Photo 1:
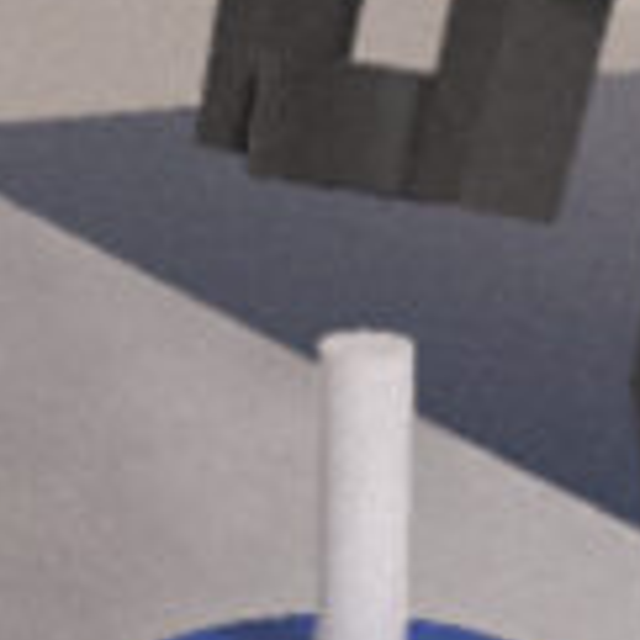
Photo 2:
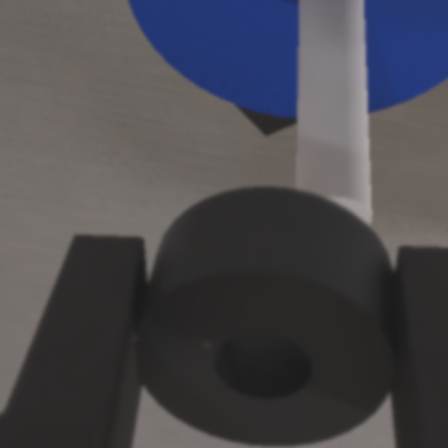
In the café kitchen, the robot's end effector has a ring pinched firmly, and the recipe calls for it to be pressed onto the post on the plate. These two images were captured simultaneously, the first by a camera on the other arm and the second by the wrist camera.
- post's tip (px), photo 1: x=365, y=344
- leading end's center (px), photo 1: x=369, y=195
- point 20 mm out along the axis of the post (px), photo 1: x=368, y=169
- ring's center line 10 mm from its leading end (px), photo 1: x=382, y=110
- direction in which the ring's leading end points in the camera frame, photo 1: [-0.15, 0.99, -0.01]
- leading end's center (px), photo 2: x=274, y=279
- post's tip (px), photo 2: x=333, y=219
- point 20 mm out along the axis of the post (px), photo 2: x=335, y=348
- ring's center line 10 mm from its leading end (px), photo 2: x=266, y=339
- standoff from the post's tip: 15 mm
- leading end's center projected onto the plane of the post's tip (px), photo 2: x=277, y=184
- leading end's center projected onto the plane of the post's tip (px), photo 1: x=367, y=318
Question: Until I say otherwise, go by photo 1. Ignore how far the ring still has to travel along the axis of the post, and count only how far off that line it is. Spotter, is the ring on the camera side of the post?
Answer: No
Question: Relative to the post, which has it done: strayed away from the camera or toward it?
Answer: away
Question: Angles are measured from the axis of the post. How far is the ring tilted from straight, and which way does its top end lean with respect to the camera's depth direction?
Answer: 12.6 degrees, top end away from the camera
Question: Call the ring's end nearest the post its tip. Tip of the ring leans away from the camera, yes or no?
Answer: No
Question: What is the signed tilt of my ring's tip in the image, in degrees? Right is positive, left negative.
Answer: -7.7°
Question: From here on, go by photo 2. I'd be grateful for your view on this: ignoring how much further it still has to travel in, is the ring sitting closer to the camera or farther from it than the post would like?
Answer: closer
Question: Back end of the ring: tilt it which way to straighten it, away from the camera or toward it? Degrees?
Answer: Away from the camera, 14.3°
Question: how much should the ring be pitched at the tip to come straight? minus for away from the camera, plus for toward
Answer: +14.3°
